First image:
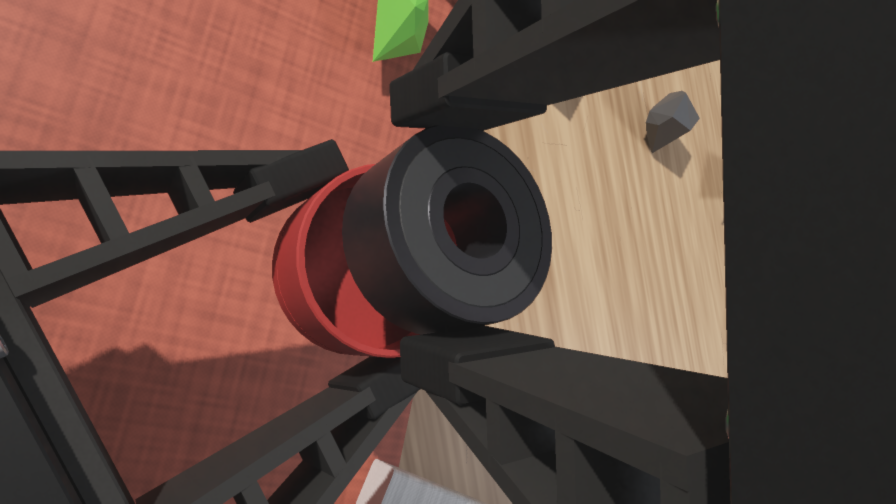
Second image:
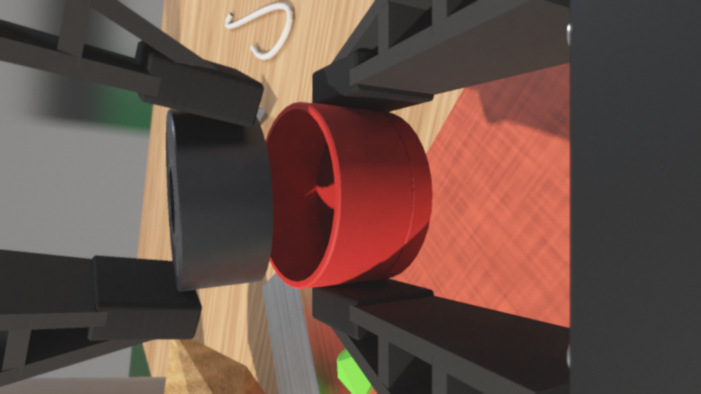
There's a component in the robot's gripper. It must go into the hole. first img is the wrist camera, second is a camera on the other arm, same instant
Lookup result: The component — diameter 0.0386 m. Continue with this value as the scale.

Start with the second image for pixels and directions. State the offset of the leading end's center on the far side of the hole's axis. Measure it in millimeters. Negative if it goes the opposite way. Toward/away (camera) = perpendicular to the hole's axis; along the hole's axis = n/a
5

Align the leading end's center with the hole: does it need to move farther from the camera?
No

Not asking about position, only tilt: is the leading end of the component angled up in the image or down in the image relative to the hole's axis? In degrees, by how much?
Up, 3°

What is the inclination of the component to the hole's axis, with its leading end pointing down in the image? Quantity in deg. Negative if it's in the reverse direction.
-3

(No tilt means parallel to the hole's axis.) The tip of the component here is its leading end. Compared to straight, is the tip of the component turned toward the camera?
Yes

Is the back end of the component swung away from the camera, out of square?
Yes
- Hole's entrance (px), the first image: (394, 258)
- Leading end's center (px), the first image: (427, 242)
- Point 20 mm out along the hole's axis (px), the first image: (435, 245)
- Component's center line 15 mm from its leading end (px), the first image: (469, 223)
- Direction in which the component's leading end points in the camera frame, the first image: [-0.55, 0.24, 0.80]
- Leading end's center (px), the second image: (251, 196)
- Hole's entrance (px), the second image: (291, 195)
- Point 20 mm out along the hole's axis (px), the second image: (203, 195)
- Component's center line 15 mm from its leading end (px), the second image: (181, 200)
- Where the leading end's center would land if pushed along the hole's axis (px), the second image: (282, 196)
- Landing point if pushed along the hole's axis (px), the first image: (412, 247)

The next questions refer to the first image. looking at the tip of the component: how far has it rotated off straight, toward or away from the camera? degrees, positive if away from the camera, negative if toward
-8°

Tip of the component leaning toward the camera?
Yes
